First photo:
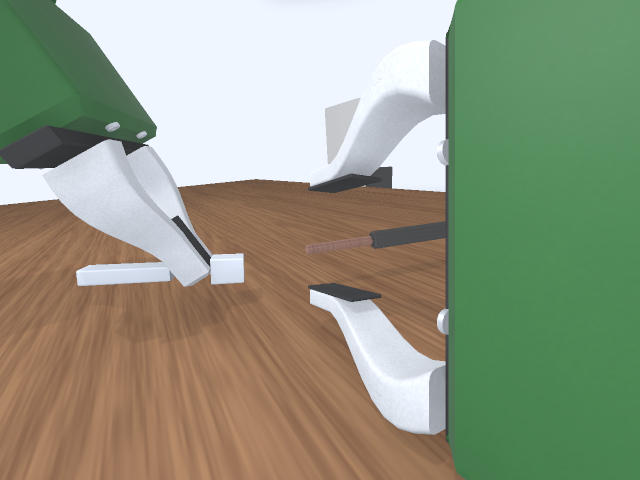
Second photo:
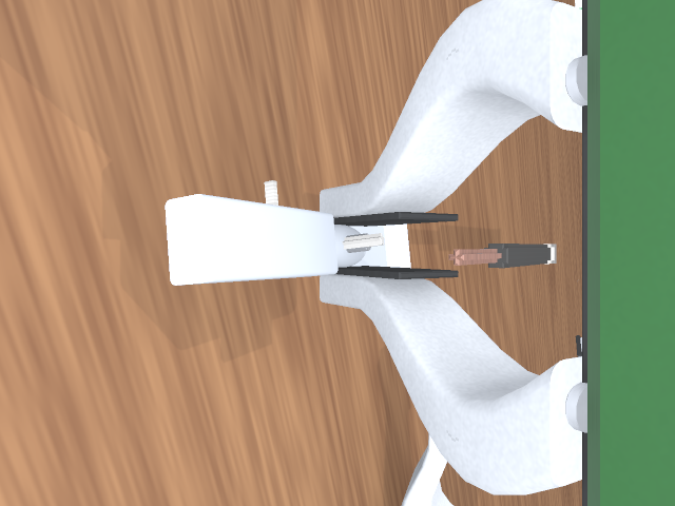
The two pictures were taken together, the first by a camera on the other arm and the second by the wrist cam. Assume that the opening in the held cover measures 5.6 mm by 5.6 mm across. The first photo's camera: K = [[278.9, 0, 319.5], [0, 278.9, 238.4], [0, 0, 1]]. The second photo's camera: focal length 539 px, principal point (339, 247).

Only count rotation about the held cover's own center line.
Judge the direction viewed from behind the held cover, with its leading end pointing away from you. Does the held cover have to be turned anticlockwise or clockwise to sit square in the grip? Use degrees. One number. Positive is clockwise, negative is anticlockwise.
6
